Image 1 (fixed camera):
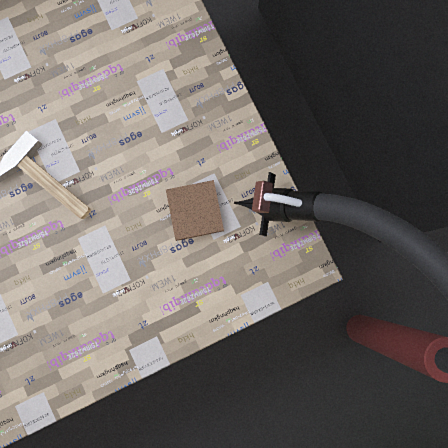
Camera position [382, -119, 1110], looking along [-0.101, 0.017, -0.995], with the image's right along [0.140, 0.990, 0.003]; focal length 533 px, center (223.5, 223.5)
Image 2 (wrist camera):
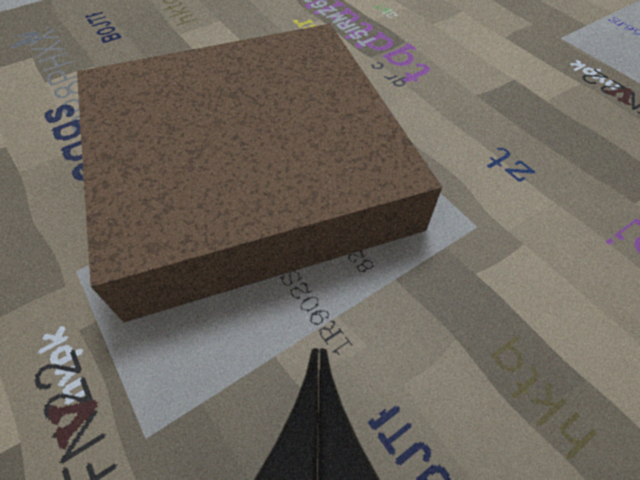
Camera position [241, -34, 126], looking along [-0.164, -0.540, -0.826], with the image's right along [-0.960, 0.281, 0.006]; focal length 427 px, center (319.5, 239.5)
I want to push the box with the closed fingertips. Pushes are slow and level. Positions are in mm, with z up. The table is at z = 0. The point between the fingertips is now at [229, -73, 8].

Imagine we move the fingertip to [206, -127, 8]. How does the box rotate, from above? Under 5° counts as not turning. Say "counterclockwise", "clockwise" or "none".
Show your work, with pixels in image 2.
The push goes from [319, 355] to [339, 196].
In image 2, it goes mostly up.
The center of mass is at [244, 147]. Projected to the push's height, it's at [246, 155].
The push's line passes right of the center of mass.
Pushing up, right of the center of mass, turns it counterclockwise.
Answer: counterclockwise
